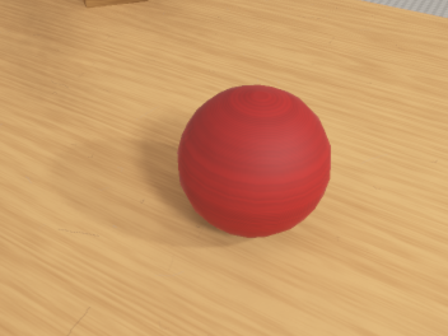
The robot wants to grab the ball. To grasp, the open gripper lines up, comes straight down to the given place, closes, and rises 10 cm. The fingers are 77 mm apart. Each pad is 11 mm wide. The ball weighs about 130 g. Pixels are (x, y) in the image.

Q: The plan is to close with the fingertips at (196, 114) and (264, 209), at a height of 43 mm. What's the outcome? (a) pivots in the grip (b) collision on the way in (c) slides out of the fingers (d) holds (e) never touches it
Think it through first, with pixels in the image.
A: Way in: clear.
The fingers overlap it by 30 mm from their tips.
Width at the pads: 68 mm
Once gripped, the pads press on it about 20° from head-on.
Weight: about 130 g
Center of mass: (252, 161), 14 mm horizontally from the middle of where it's gripped
The pads can hold that.
Answer: d
